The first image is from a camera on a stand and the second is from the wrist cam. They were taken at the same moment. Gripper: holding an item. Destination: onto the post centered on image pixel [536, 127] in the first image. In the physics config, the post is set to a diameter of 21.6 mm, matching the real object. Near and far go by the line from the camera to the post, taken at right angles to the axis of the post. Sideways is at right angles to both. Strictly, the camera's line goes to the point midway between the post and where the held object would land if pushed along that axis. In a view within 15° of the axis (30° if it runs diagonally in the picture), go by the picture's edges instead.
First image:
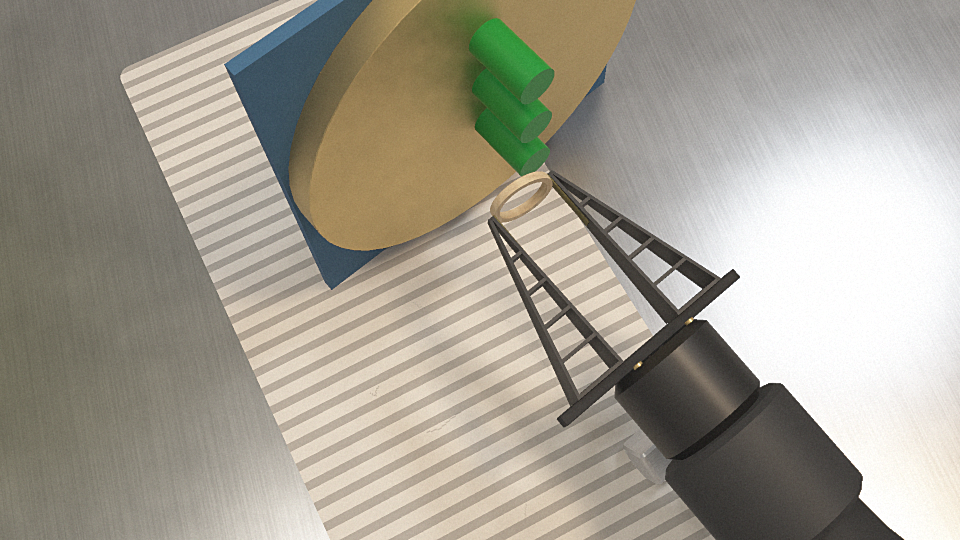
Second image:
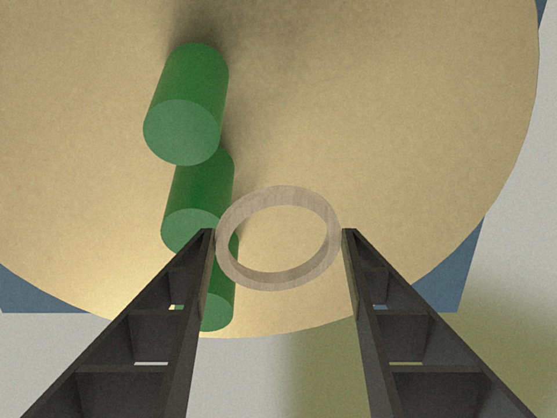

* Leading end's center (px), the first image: [518, 193]
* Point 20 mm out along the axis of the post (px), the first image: [562, 153]
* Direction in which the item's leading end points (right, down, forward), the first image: [-0.52, -0.78, 0.34]
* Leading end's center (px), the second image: [277, 235]
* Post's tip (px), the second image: [194, 234]
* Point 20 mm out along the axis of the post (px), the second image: [186, 279]
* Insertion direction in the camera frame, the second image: [0.00, -0.62, 0.78]
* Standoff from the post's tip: 1.72 cm
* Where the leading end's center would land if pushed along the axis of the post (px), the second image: [277, 198]
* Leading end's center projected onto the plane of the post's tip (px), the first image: [496, 171]
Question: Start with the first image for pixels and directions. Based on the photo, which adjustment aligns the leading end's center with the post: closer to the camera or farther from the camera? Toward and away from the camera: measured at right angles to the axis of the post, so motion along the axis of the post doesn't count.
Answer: Closer
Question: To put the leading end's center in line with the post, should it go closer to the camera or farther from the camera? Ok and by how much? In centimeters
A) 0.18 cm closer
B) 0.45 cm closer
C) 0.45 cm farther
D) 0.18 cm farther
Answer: B
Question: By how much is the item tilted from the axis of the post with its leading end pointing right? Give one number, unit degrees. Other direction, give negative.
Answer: 8.4
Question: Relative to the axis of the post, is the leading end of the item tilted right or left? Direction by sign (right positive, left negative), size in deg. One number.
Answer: 8.4
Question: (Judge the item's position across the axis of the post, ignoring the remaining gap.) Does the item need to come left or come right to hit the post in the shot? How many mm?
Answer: Right, 30.2 mm
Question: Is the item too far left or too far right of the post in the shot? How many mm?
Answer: Left, 30.2 mm
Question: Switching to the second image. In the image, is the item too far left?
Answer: No
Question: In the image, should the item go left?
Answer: Yes
